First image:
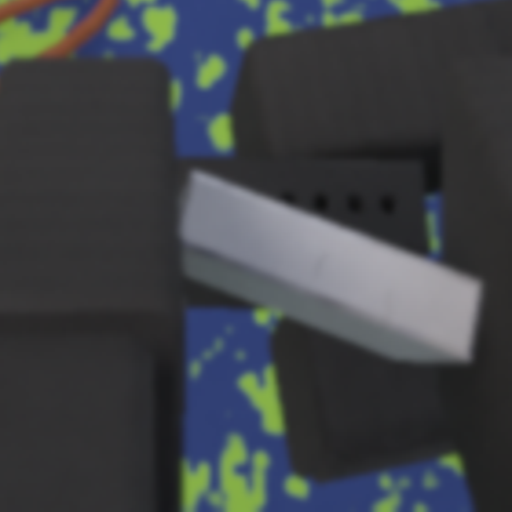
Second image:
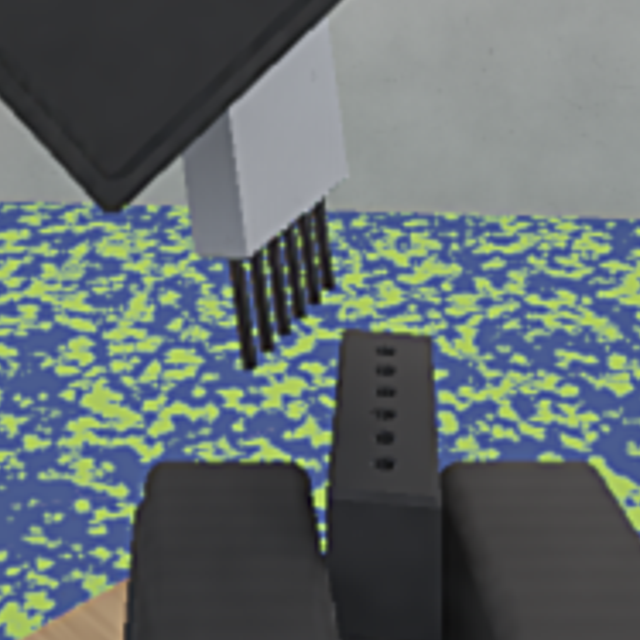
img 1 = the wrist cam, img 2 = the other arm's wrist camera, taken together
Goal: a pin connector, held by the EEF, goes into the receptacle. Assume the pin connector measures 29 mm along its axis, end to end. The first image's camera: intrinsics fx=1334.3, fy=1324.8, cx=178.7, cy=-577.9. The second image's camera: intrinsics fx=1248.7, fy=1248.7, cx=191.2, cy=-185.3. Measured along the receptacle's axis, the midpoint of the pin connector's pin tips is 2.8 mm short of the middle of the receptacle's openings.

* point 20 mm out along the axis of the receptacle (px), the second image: (384, 78)
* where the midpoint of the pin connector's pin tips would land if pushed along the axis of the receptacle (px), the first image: (267, 293)

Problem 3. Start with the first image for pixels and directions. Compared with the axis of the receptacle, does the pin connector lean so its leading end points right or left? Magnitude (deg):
right, 4.4 degrees

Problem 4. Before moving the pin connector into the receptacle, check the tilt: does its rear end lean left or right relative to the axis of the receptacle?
left

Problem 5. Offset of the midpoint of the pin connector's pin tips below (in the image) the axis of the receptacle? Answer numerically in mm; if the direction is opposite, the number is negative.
6

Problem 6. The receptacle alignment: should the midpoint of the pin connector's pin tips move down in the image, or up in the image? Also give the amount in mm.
up, 6 mm

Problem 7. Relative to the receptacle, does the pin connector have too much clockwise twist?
Yes.

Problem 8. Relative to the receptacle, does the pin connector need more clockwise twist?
No.
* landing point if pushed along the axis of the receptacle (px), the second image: (292, 368)
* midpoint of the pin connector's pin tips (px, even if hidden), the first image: (274, 286)
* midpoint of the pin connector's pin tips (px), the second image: (292, 325)

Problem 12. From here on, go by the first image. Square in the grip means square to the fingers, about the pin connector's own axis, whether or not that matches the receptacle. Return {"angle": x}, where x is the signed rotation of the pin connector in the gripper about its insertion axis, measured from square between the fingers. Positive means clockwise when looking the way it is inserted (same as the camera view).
{"angle": 19.0}

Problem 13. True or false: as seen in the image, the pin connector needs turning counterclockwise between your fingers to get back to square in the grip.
True
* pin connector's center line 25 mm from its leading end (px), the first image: (319, 266)
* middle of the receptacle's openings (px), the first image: (305, 202)
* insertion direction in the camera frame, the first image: [-0.12, 0.67, 0.73]
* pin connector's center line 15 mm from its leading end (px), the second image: (261, 91)
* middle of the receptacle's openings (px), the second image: (384, 401)

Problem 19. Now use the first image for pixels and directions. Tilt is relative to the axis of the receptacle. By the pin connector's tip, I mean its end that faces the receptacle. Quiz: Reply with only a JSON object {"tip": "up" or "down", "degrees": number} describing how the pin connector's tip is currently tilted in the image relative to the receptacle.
{"tip": "up", "degrees": 7.6}

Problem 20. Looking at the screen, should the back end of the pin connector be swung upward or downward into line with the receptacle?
upward
